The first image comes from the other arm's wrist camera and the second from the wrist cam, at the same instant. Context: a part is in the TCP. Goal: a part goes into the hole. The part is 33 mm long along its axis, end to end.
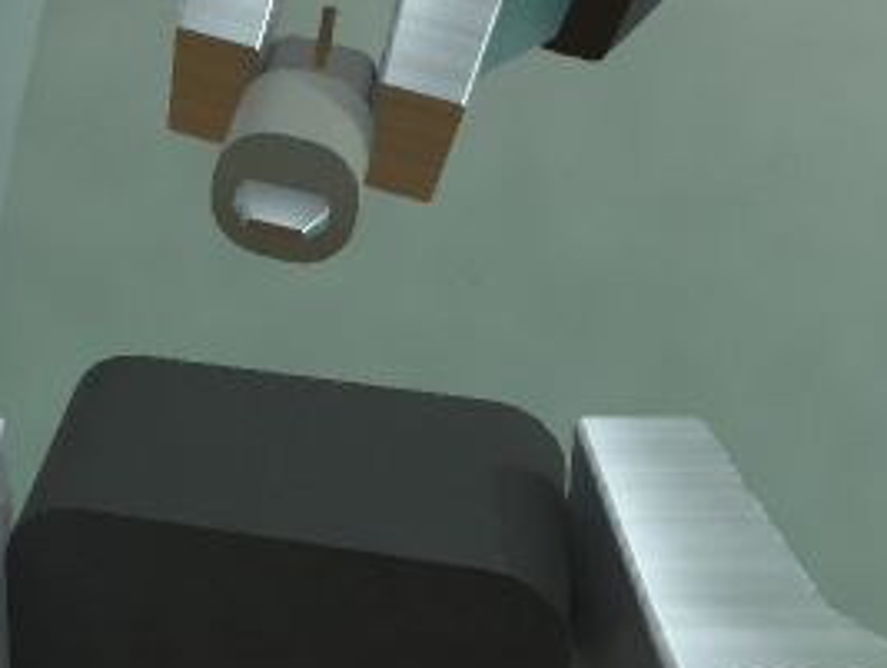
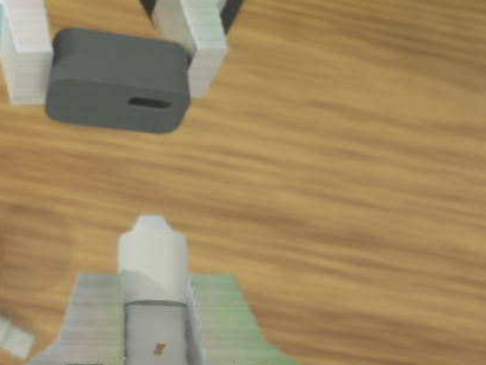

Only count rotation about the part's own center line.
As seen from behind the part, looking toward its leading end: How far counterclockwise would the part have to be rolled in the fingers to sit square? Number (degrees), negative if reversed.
3
